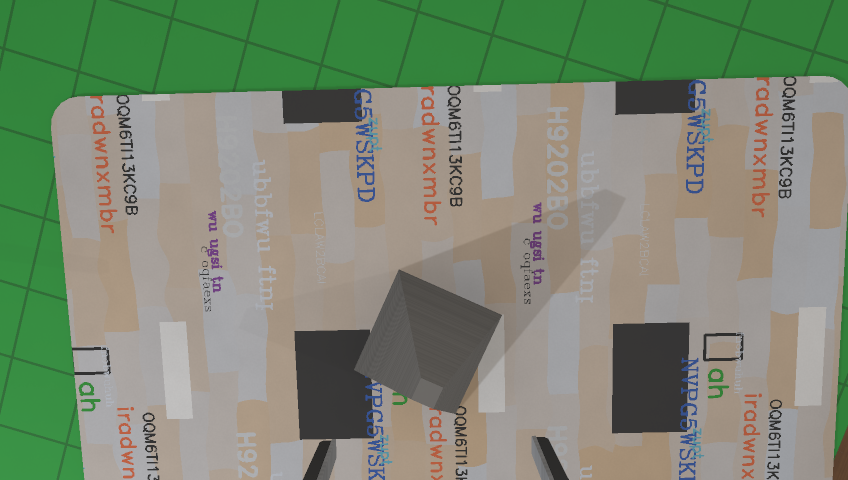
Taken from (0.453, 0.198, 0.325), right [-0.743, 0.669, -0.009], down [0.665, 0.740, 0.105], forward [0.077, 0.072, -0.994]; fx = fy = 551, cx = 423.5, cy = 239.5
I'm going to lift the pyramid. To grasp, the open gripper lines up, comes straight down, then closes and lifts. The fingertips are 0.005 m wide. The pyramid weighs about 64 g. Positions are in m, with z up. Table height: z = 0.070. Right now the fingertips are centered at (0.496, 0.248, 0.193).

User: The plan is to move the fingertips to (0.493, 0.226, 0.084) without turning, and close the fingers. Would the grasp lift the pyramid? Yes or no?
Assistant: No
